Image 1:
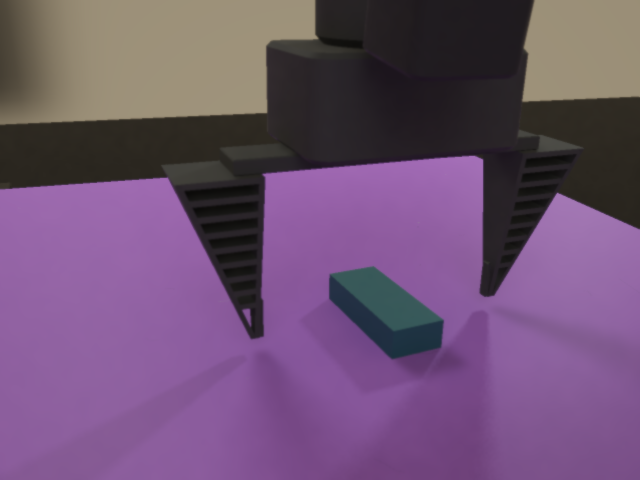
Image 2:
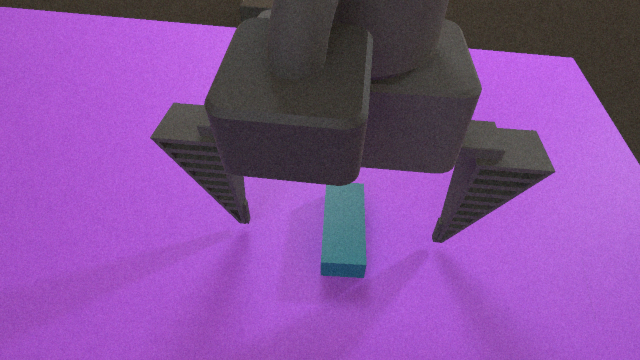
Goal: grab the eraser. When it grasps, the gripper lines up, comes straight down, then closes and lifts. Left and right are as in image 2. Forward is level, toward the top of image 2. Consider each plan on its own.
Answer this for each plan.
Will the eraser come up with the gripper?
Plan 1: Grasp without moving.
Yes.
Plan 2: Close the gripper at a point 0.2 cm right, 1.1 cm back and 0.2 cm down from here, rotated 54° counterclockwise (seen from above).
Yes.
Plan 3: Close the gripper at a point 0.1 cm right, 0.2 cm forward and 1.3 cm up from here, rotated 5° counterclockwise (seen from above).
No.
